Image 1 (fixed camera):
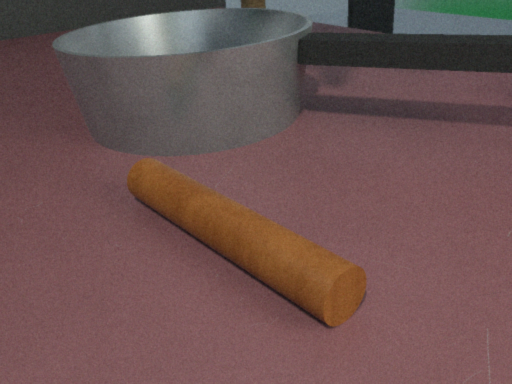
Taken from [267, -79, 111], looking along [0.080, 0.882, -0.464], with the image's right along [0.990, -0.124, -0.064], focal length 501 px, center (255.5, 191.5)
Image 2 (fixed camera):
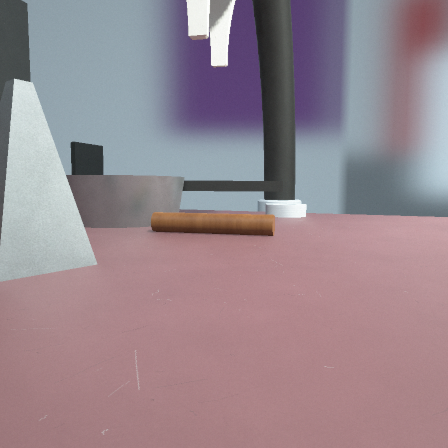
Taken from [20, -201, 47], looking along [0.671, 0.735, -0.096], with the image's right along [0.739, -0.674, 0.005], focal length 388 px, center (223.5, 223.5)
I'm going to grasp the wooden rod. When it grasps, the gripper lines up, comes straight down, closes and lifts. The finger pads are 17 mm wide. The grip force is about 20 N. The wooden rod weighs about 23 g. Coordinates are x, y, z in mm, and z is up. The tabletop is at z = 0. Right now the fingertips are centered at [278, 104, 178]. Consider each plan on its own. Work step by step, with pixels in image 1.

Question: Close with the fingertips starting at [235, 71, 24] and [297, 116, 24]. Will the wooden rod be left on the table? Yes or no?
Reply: Open fingertips: [122, 229] and [282, 157]
Their height above the table: 24 mm
Way in: clear.
Between the pads: nothing. They close 4 mm short of it.
Answer: Yes

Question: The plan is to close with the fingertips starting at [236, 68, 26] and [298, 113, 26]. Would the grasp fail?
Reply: Open fingertips: [123, 230] and [285, 156]
Their height above the table: 26 mm
Way in: clear.
Between the pads: nothing. They close 6 mm short of it.
Answer: Yes.

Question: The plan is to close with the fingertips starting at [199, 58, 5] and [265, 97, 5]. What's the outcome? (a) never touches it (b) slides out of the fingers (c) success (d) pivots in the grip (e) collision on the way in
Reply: Open fingertips: [18, 313] and [213, 226]
Their height above the table: 5 mm
Way in: a finger hits the wooden rod at [219, 200].
Answer: e

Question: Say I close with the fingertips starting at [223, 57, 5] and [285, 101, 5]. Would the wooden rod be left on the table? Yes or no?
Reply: Open fingertips: [92, 305] and [261, 215]
Their height above the table: 5 mm
Way in: clear.
The fingers overlap it by 15 mm from their tips.
Width at the pads: 20 mm
Once gripped, the pads press on it head-on.
Weight: about 23 g
Center of mass: [224, 224], 0 mm horizontally from the middle of where it's gripped
The pads can hold that.
Answer: No

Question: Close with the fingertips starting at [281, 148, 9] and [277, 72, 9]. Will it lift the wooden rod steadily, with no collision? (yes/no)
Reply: Open fingertips: [241, 162] and [250, 249]
Their height above the table: 9 mm
Way in: a finger hits the wooden rod at [268, 227].
Answer: no
